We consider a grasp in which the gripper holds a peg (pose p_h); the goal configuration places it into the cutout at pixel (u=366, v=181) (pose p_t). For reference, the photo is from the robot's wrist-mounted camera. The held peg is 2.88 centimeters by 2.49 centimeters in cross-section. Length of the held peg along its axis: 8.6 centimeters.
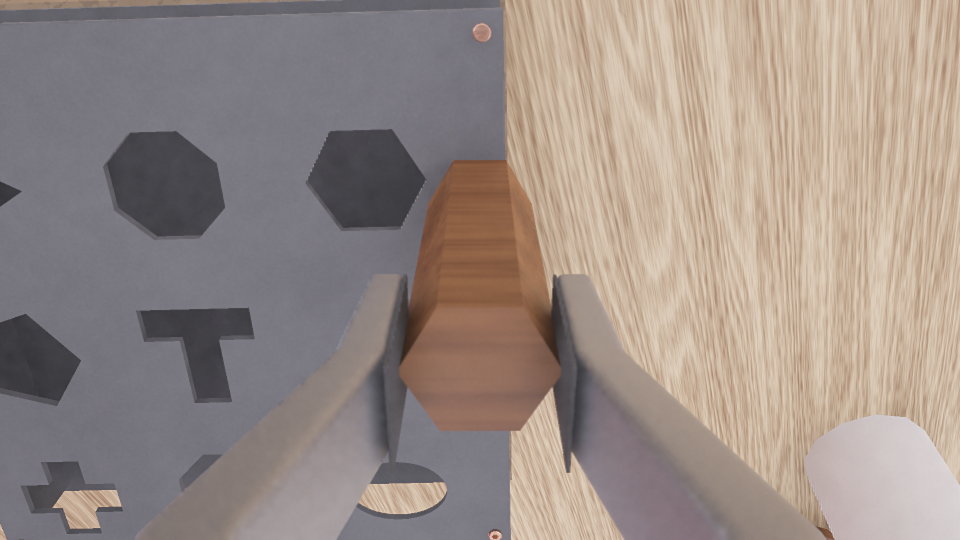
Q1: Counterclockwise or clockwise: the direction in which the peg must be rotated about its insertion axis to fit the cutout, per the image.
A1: counterclockwise

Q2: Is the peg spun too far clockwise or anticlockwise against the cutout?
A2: clockwise

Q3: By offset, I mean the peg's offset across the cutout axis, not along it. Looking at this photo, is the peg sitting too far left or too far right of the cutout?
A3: It's sitting too far right.

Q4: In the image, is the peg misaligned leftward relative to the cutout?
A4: No

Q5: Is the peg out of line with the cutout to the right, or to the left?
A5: right
